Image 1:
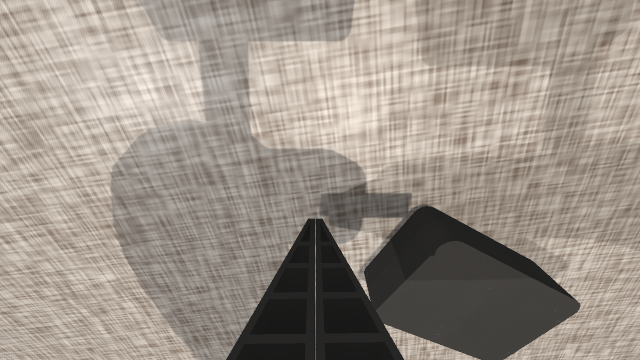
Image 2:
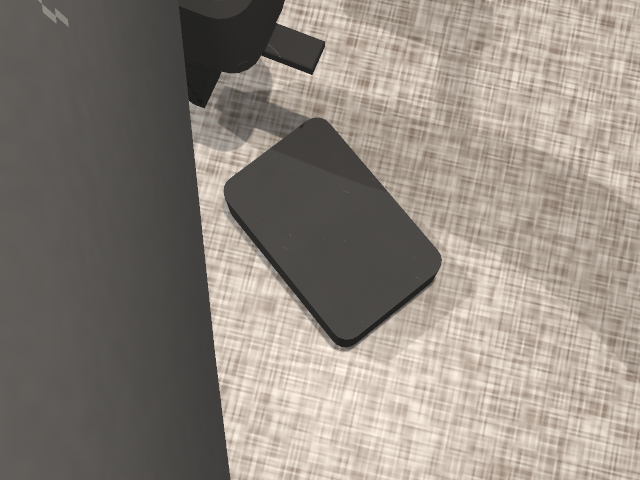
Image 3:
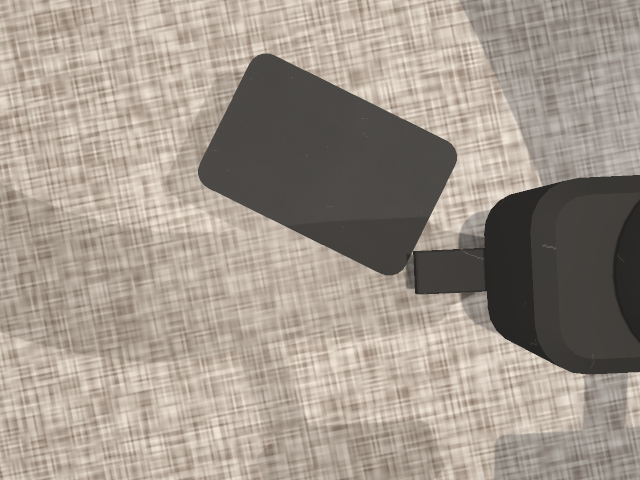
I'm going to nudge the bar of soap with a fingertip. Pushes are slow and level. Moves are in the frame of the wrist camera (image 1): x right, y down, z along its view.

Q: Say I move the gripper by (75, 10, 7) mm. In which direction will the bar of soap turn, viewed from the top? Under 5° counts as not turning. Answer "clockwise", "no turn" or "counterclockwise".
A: clockwise

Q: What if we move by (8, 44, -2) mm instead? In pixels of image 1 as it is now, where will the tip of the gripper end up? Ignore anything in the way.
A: (333, 332)

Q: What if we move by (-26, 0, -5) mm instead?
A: (256, 236)

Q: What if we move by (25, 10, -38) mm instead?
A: (396, 294)
